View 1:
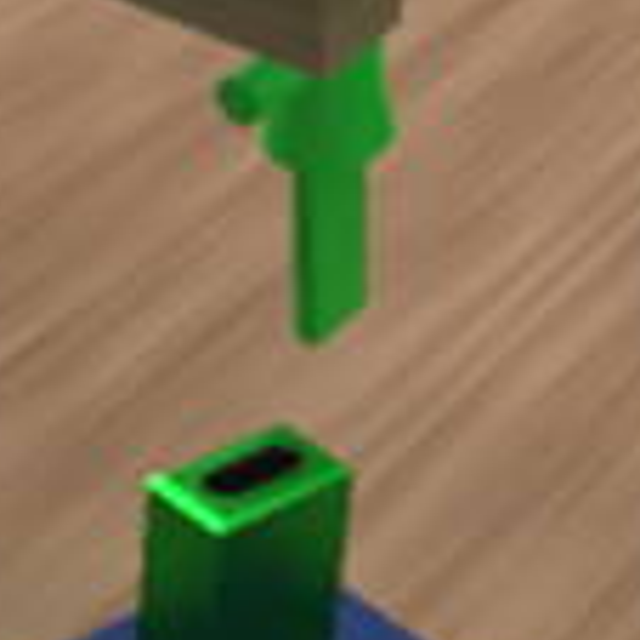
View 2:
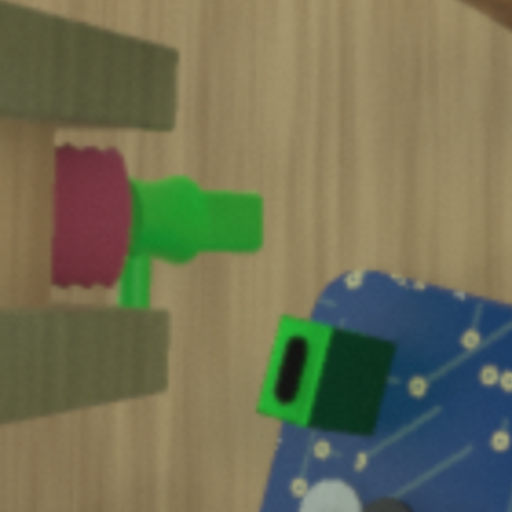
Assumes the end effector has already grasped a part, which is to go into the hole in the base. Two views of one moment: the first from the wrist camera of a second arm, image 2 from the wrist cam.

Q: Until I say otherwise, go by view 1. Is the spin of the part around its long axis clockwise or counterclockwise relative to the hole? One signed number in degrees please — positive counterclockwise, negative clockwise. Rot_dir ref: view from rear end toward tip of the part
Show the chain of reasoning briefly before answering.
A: Across its tip, its midline runs from (318, 313) to (344, 325)
Matched to the hole, that would run from (320, 312) to (342, 326)
So it's rolled about 10° counterclockwise
Answer: +10
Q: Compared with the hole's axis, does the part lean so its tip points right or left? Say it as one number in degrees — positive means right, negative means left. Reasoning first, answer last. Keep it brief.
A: Tip at (331, 319)
10 mm back along its center line: (329, 186)
If it were straight, that would be at (347, 178)
The difference has a component of 17.2 px left
At about 16.51 px/mm, that's 17.2 / 16.51 = 1.0 mm
Its rear end leans asin(1.0 / 10) = 6° that way, so its tip points right
Answer: +6
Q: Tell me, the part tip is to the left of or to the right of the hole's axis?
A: right
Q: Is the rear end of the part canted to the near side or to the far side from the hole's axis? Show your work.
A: If it were straight, the part would be seen about 58° from end-on
It's seen about 53° from end-on
Its rear end leans 58 - 53 = 5° to the near side, so its tip points to the far side
Answer: near side
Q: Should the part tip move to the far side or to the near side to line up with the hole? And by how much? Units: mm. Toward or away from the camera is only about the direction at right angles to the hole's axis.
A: near side, 15.5 mm
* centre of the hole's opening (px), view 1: (253, 470)
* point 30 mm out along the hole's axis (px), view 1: (300, 7)
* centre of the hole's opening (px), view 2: (291, 369)
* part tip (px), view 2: (255, 222)
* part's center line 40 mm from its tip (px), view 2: (5, 213)
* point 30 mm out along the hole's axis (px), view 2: (123, 336)
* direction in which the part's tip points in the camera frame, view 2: [0.47, 0.08, 0.88]
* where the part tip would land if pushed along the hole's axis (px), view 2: (262, 225)
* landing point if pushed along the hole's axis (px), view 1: (329, 337)
